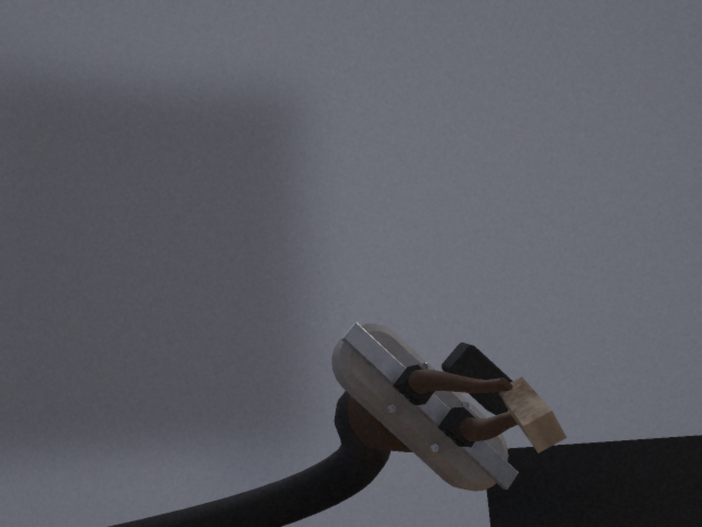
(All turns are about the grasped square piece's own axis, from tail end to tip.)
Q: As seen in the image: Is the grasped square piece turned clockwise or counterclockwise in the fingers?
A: Clockwise
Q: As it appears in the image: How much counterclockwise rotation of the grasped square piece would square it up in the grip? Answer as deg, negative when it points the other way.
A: 17
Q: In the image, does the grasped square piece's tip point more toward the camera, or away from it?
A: Toward
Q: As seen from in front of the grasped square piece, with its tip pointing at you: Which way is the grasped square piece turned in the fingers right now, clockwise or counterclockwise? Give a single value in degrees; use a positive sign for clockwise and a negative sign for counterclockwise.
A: 17
